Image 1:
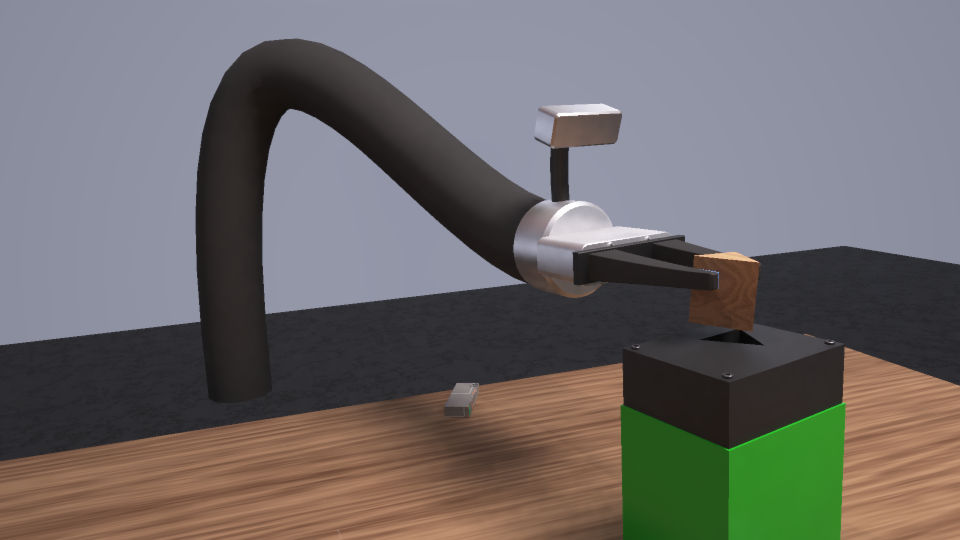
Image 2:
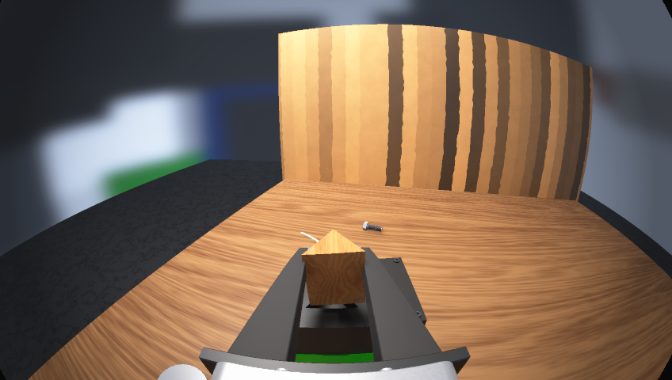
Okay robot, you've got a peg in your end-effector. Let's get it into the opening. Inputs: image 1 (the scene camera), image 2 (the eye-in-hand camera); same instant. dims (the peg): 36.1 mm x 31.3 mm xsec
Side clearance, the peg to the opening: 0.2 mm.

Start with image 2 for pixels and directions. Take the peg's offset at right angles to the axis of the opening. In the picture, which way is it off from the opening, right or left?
right
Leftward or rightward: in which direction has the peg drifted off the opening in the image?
Rightward
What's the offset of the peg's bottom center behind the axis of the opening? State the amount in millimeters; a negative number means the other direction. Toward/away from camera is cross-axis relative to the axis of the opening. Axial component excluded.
-4.9
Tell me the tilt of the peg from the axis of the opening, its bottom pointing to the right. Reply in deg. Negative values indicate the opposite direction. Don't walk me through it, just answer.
+4
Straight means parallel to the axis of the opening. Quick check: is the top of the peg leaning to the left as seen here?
Yes.
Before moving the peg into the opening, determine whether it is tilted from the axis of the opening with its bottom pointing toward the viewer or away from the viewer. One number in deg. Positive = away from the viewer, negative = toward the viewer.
-3
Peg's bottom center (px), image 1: [723, 323]
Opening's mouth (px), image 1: [734, 337]
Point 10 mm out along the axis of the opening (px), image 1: [734, 321]
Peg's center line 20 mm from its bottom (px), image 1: [726, 290]
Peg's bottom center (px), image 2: [337, 294]
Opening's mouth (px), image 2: [331, 297]
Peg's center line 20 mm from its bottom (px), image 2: [335, 271]
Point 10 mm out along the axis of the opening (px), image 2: [331, 288]
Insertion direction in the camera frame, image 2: [0.01, 0.95, 0.32]
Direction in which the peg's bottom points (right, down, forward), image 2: [0.07, 0.96, 0.27]
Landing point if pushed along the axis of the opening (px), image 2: [337, 302]
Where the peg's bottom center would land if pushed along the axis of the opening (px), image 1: [723, 337]
